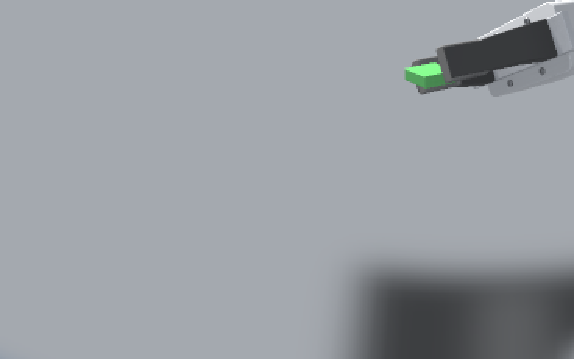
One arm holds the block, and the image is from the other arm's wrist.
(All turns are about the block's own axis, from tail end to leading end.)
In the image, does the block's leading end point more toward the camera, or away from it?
toward
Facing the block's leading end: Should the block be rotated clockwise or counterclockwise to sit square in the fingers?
counterclockwise
